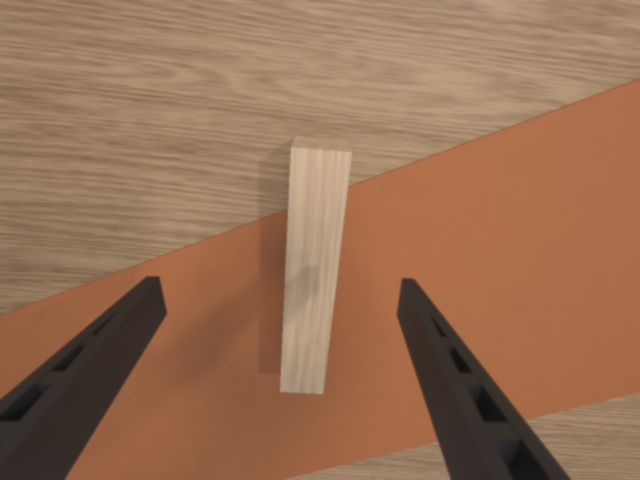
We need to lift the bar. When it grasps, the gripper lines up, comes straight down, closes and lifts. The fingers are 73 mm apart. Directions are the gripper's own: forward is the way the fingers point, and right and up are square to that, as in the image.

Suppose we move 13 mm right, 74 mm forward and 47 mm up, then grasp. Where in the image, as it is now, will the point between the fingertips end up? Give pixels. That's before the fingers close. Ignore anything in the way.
[322, 114]

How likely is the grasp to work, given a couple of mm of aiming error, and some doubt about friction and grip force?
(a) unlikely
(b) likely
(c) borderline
a

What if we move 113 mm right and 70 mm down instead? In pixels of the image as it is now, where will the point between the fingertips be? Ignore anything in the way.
[567, 443]

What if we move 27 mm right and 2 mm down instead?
[367, 303]

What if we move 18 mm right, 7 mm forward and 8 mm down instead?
[337, 305]
